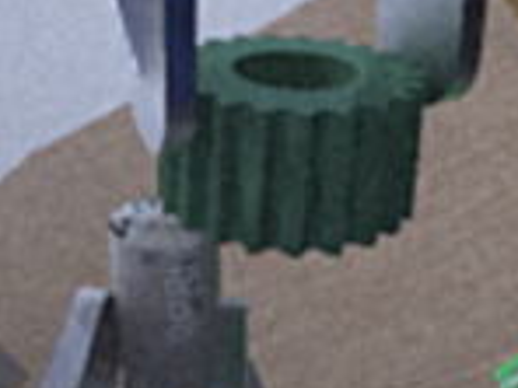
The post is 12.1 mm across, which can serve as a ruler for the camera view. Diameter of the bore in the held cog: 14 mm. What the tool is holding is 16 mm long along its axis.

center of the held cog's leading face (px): [285, 198]
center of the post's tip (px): [164, 222]
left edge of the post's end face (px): [109, 220]
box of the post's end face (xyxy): [109, 196, 220, 250]
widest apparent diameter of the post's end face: 111 px
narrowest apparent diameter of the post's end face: 54 px
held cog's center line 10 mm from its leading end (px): [291, 120]
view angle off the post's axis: 59°
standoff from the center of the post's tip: 1 mm
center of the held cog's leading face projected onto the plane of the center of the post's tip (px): [285, 208]
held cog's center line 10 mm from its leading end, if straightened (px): [286, 122]
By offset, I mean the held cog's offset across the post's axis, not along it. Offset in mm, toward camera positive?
-3 mm
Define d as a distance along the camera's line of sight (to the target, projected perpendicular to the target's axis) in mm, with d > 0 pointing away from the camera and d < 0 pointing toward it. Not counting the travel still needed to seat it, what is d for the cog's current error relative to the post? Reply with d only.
3
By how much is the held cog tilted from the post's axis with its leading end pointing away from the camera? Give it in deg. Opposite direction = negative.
-3
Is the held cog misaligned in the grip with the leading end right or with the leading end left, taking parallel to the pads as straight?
left
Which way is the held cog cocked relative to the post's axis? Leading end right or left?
left
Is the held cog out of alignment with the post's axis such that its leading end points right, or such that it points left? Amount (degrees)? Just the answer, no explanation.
4° left
